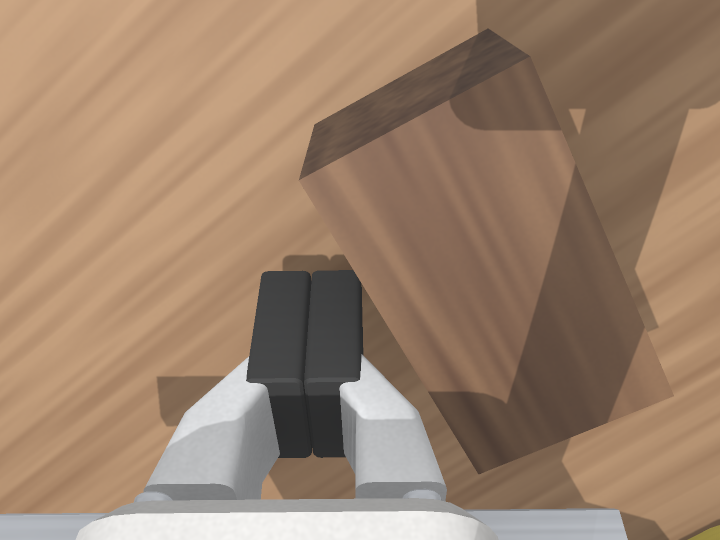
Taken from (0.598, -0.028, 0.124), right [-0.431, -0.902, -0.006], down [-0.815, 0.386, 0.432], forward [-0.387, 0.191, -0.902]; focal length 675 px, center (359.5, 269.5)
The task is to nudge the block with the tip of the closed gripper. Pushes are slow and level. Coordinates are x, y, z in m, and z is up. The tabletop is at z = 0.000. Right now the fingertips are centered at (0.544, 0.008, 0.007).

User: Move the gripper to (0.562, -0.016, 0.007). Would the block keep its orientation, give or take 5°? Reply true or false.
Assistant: false
